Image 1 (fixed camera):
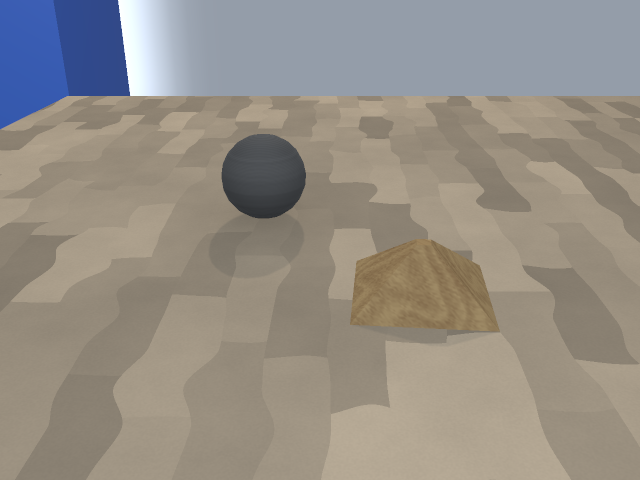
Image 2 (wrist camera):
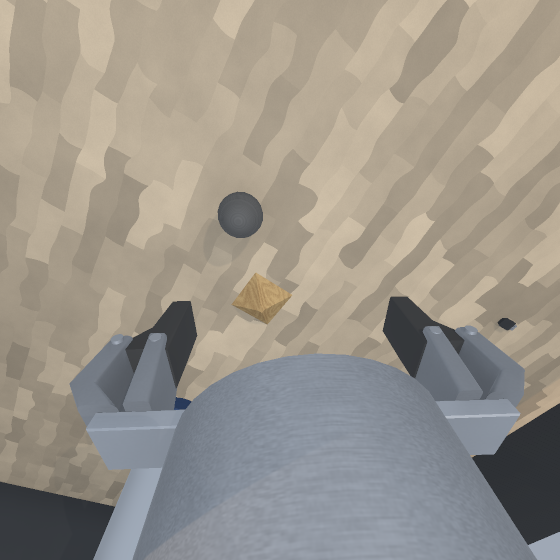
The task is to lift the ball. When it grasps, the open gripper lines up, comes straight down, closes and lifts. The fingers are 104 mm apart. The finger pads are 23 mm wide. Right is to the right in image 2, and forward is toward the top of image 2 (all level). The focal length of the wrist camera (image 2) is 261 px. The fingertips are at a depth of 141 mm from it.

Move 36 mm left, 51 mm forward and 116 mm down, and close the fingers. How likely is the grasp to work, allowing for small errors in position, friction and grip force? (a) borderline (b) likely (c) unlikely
a

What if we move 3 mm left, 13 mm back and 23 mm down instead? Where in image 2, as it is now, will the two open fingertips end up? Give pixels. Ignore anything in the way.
[201, 314] and [363, 310]

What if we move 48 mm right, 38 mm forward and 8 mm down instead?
[283, 246] and [485, 243]

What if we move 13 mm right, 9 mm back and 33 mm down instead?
[229, 300] and [383, 297]

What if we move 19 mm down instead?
[202, 300] and [373, 296]

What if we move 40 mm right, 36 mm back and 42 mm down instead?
[270, 323] and [407, 319]

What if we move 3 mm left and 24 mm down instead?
[199, 295] and [365, 292]

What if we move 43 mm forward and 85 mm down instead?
[214, 204] and [352, 203]

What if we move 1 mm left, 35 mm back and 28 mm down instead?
[211, 335] and [360, 332]
